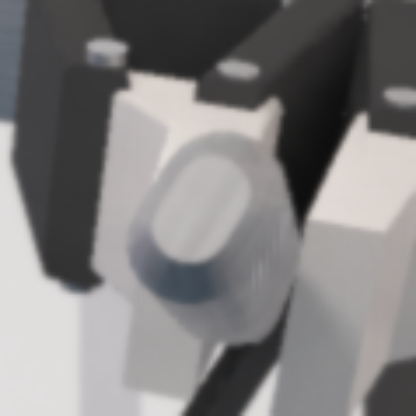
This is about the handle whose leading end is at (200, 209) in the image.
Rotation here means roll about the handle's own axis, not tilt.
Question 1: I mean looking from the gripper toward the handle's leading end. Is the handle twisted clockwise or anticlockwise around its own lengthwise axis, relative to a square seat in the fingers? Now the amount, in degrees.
Anticlockwise, 19 deg
